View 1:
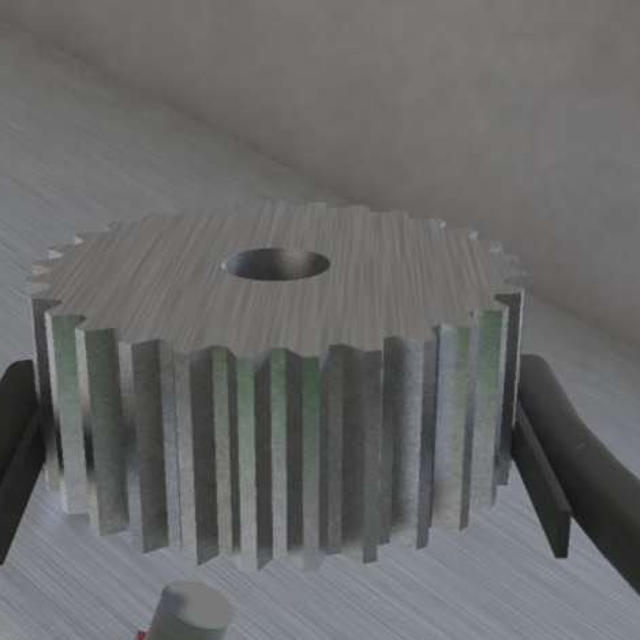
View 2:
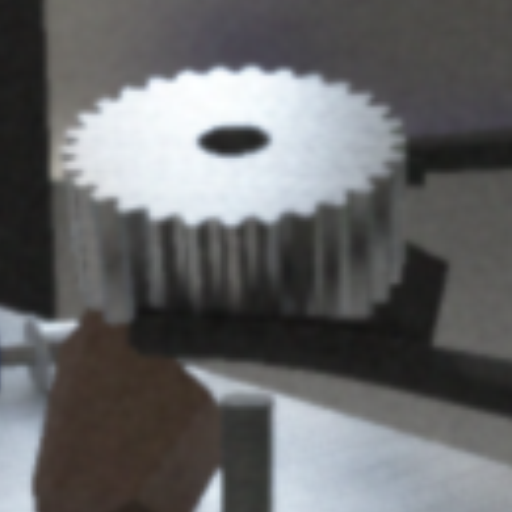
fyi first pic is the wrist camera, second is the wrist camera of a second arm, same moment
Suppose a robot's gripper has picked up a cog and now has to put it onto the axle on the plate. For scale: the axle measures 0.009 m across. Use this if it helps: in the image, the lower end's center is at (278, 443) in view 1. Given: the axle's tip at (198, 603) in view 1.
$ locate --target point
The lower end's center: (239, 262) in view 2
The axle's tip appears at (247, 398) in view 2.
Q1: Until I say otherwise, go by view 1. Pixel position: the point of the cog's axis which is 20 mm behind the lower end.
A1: (276, 274)
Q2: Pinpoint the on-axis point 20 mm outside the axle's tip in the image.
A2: (252, 458)
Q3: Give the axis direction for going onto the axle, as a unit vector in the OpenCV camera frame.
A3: [-0.33, 0.89, 0.32]
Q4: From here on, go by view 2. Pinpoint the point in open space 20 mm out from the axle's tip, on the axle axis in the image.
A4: (247, 277)
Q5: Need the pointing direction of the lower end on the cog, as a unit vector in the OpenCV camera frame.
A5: [0.02, 0.77, 0.63]
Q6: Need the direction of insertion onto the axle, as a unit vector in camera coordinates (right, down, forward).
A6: [-0.01, 0.94, 0.34]
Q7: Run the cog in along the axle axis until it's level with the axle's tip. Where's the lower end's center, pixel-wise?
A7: (239, 394)
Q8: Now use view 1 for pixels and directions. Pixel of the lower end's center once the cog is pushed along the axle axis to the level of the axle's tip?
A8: (218, 601)
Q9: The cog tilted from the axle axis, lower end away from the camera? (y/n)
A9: Yes
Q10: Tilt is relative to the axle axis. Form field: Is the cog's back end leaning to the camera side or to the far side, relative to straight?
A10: The back end leans 4° to the camera side.
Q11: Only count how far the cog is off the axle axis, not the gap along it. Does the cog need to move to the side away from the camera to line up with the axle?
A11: No
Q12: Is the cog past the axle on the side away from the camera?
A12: Yes
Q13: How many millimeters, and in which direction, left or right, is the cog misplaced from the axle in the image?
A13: 2.1 mm, right
